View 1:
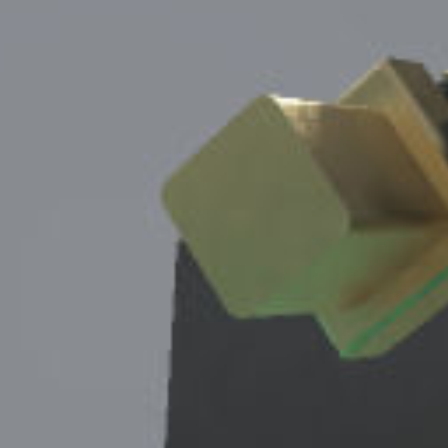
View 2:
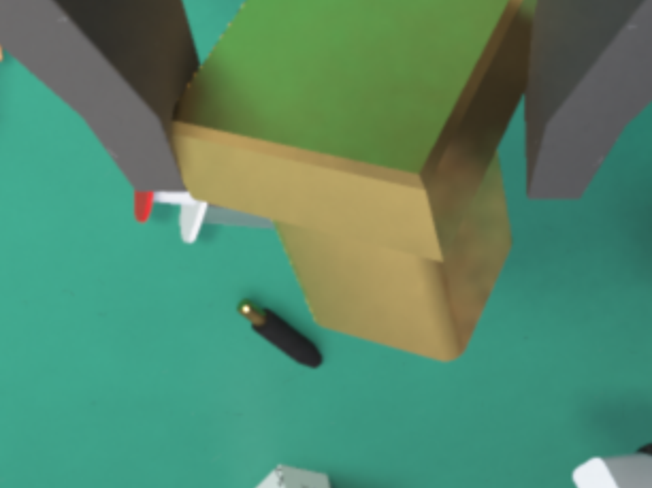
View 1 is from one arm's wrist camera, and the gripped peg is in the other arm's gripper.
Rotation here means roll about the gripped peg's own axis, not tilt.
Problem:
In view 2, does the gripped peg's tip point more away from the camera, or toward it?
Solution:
away

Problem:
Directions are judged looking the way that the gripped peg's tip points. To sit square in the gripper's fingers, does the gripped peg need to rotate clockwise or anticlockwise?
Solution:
anticlockwise

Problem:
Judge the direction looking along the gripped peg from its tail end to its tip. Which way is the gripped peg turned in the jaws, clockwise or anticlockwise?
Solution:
clockwise

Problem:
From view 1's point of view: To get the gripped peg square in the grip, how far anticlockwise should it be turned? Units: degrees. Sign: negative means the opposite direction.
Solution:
-23
